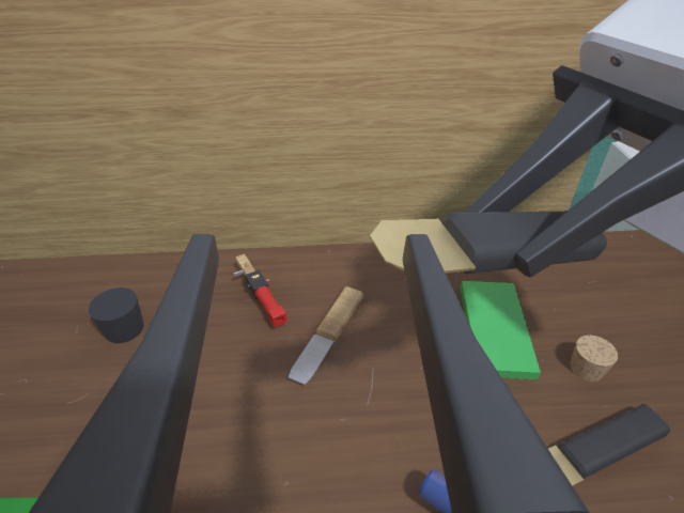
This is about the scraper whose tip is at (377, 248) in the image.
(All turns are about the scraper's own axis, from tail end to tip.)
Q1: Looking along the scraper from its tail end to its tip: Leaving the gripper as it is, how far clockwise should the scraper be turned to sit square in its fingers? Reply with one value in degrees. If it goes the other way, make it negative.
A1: +11
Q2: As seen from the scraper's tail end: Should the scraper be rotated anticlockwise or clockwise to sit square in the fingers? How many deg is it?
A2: 11° clockwise
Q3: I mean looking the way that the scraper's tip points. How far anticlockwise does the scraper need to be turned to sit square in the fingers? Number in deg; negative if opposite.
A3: -11
